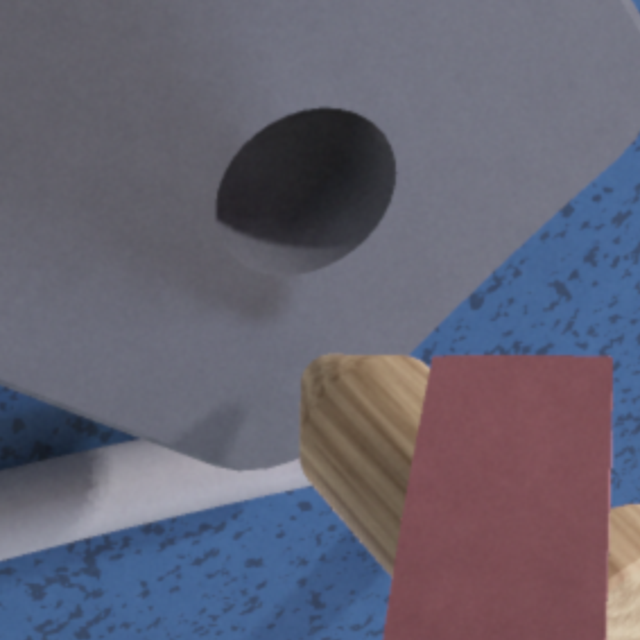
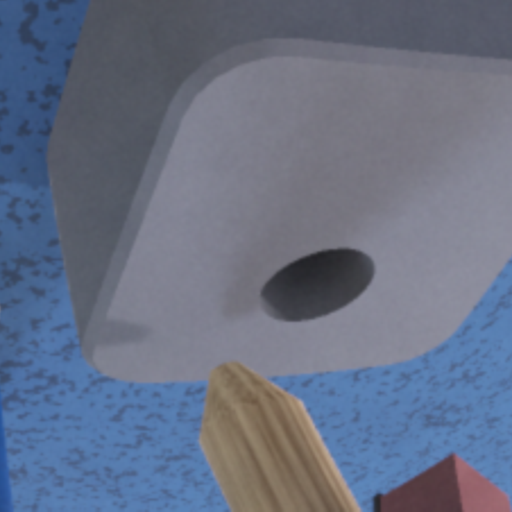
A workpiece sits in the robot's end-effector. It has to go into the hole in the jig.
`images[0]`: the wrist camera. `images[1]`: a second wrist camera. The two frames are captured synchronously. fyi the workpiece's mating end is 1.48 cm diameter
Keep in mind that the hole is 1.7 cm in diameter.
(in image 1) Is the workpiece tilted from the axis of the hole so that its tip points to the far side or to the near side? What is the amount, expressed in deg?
near side, 2°
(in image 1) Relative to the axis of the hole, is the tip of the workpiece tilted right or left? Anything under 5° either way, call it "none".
left
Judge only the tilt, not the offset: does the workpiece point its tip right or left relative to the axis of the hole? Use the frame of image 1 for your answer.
left
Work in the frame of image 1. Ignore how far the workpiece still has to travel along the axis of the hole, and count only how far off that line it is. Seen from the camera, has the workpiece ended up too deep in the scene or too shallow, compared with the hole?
Too deep
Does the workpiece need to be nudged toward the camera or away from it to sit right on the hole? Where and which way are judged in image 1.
Toward it
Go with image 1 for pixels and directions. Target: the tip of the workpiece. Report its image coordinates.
[321, 374]
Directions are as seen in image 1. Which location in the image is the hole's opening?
[308, 195]
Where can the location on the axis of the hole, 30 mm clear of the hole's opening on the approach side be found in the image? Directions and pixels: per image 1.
[454, 402]
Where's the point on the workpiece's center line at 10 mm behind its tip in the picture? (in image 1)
[377, 433]
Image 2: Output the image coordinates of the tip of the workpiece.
[225, 369]
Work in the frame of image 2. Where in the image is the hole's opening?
[317, 286]
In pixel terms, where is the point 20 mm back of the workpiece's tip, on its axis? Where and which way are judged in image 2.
[287, 495]
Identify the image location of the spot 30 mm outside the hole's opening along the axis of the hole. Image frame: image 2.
[404, 469]
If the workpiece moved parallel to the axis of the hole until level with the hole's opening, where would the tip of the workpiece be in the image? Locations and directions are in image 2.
[213, 335]
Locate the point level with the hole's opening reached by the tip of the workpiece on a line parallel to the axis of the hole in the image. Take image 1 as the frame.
[301, 340]
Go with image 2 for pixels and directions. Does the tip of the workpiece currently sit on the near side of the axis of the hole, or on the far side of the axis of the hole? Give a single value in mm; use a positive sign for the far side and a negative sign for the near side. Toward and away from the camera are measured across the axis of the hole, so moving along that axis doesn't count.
4
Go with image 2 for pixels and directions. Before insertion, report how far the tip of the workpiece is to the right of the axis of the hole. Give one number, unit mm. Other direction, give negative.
-16
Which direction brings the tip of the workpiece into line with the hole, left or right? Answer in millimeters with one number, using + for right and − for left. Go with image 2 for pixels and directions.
16
